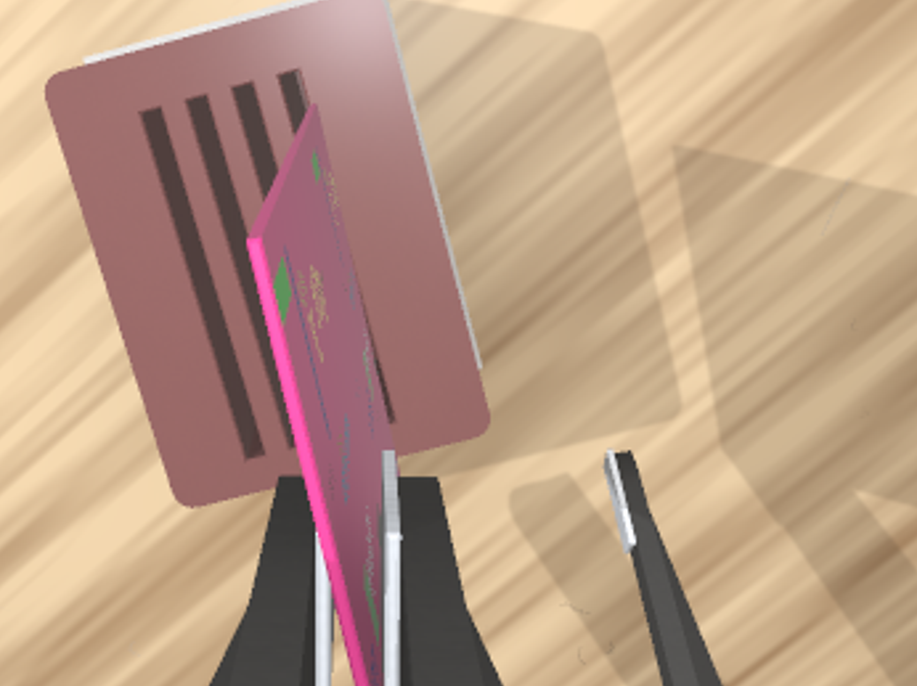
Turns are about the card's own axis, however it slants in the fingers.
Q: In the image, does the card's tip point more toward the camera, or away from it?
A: away

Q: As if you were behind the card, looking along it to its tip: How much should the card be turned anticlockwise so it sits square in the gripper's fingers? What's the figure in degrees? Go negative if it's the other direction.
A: -13

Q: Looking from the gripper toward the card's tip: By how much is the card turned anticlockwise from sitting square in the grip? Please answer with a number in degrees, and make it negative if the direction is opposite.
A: +13

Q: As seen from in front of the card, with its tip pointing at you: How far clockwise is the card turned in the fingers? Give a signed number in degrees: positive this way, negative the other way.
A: +13

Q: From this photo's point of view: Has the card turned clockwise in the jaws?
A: no
